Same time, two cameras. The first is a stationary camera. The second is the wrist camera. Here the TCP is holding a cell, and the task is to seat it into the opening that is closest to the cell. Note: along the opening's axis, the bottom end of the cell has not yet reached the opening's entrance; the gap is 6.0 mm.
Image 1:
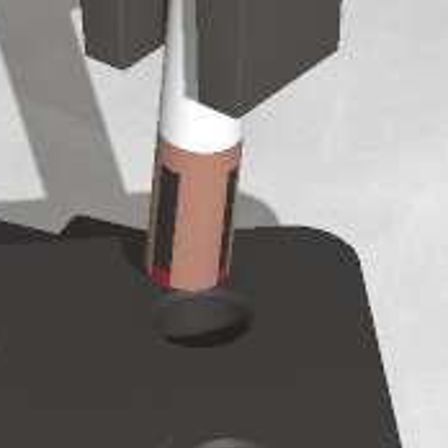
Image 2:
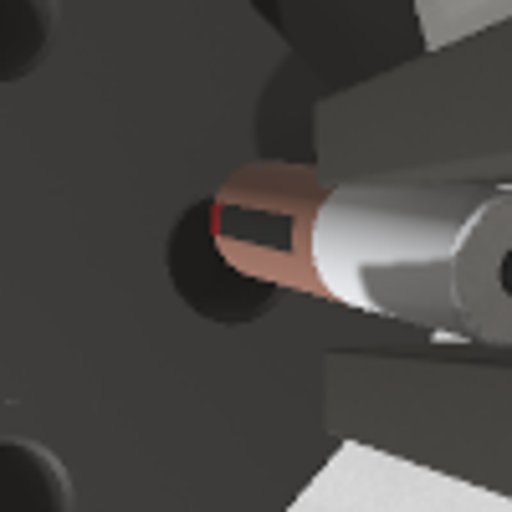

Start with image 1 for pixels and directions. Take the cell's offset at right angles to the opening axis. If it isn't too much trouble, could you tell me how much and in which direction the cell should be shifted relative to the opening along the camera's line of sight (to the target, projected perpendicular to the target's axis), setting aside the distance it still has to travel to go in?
2.6 mm toward the camera
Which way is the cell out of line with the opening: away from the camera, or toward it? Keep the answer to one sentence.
It is out of line away from the camera.
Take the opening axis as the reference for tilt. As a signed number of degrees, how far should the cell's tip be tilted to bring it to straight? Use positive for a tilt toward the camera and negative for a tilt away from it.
+4°
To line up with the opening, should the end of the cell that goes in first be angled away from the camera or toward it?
toward
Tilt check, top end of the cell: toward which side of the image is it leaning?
Right
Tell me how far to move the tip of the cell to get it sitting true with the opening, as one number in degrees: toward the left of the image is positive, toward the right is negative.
-6°
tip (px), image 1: (187, 266)
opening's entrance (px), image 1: (202, 316)
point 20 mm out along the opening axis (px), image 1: (198, 185)
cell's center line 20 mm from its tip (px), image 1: (199, 139)
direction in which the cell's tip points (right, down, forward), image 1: [-0.17, 0.77, 0.62]
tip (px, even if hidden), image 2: (263, 218)
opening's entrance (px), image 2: (232, 254)
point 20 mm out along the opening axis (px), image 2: (319, 248)
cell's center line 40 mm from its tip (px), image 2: (490, 265)
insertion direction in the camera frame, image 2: [-0.16, -0.02, 0.99]
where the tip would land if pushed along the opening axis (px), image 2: (239, 221)
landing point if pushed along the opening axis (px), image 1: (188, 304)
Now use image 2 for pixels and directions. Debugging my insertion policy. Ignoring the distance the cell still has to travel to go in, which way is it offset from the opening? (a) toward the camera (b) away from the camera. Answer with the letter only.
b
